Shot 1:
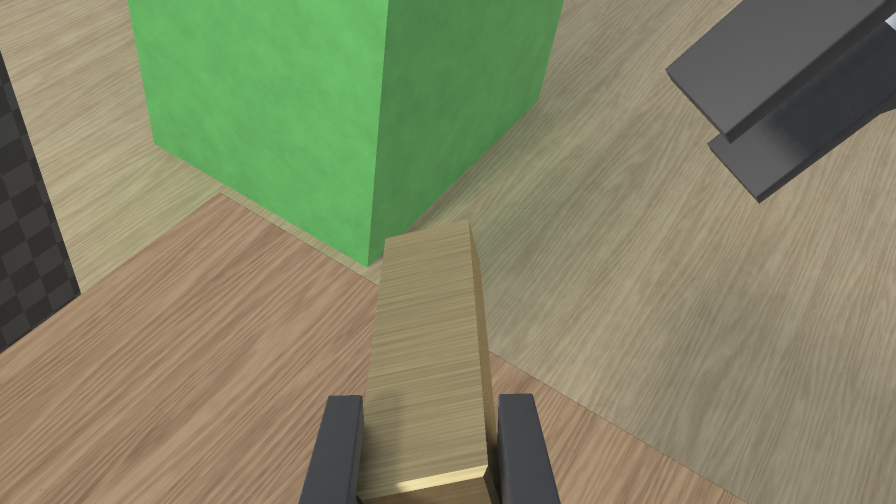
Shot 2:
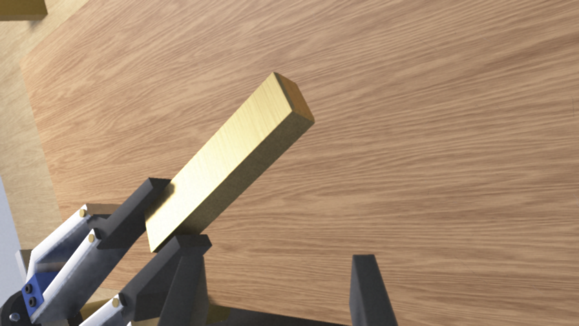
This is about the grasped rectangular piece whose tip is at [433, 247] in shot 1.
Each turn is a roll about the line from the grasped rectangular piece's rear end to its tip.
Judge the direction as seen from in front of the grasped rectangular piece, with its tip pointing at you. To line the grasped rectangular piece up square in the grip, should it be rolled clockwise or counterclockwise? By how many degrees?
Counterclockwise, 14°
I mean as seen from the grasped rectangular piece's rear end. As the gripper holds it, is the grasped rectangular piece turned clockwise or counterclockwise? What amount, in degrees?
Counterclockwise, 14°
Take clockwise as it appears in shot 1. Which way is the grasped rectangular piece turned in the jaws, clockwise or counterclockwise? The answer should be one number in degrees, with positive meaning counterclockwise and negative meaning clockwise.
14
